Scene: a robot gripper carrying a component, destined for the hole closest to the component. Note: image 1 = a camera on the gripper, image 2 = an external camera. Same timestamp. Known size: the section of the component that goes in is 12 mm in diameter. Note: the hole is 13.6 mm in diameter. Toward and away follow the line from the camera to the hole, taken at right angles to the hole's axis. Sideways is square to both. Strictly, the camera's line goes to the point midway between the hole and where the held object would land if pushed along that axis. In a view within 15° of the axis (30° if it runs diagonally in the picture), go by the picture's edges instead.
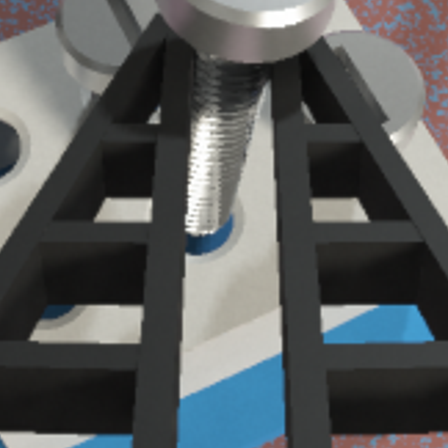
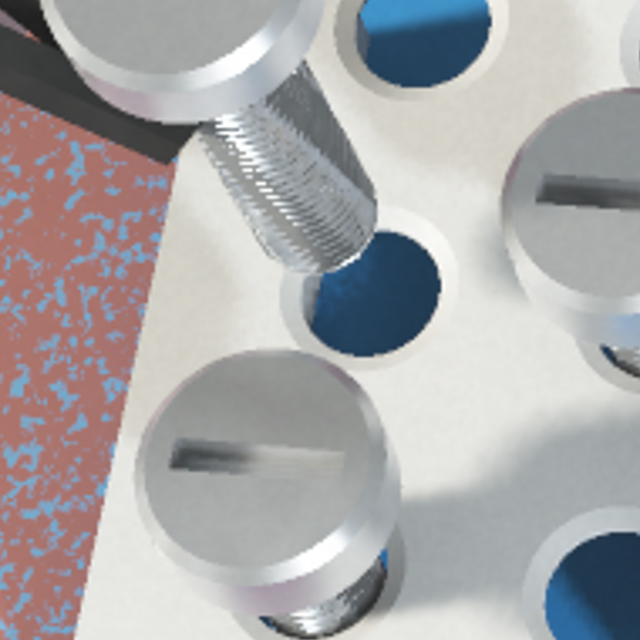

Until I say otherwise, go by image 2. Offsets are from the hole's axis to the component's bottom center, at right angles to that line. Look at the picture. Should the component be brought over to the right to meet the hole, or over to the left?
right
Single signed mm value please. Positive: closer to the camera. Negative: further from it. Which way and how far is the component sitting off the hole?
-2.5
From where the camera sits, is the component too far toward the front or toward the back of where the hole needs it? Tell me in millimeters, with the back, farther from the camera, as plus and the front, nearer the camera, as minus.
+2.5 mm
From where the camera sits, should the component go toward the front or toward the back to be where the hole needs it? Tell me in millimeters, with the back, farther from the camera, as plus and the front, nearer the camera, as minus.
-2.5 mm
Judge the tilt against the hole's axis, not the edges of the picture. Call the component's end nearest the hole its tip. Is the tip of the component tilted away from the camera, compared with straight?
Yes
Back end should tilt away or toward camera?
away
